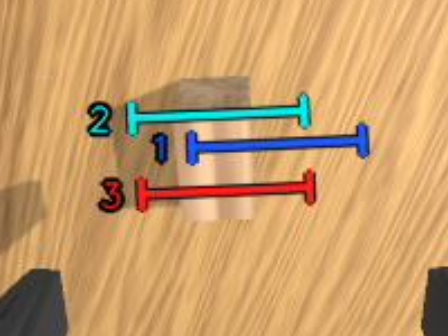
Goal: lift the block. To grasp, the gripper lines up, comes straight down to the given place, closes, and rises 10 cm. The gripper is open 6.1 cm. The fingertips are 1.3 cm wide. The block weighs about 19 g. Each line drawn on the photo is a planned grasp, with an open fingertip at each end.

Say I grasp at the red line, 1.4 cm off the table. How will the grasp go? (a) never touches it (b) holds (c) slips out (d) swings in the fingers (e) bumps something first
b
